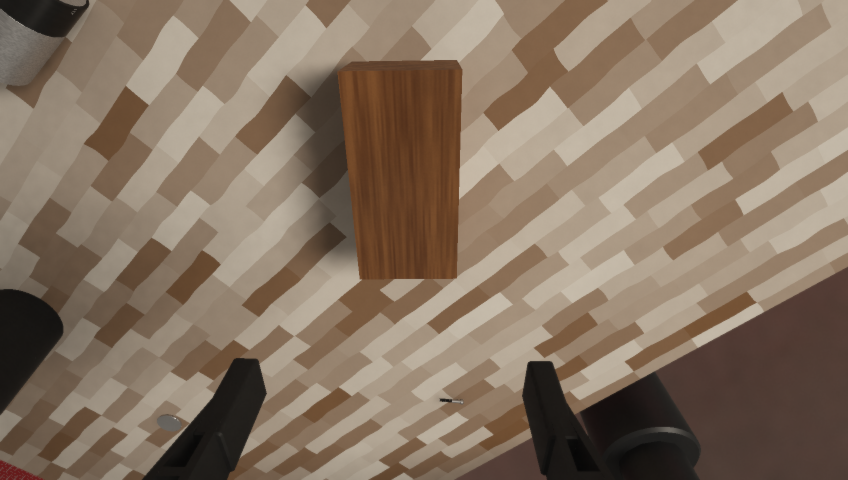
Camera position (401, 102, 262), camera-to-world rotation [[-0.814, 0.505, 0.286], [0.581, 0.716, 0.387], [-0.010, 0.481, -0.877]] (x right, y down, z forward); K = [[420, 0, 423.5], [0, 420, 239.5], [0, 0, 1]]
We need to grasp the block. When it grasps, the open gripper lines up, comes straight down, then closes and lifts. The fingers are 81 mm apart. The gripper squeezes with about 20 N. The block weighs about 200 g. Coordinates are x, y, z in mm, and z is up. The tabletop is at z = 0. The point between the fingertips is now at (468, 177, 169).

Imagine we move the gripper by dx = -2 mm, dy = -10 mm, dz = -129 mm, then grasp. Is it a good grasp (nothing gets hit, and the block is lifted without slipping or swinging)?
Yes.

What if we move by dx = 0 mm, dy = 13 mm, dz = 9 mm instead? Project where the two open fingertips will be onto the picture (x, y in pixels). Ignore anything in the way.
(283, 424) and (551, 427)

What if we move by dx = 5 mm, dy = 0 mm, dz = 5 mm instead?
(244, 396) and (511, 399)

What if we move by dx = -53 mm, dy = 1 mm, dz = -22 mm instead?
(404, 257) and (657, 259)

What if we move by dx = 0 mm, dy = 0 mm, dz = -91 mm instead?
(325, 237) and (488, 238)

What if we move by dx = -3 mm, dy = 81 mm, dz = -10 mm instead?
(422, 473) and (623, 475)

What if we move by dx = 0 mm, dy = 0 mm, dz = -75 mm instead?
(318, 252) and (492, 254)

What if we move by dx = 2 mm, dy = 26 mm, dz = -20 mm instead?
(327, 378) and (543, 381)
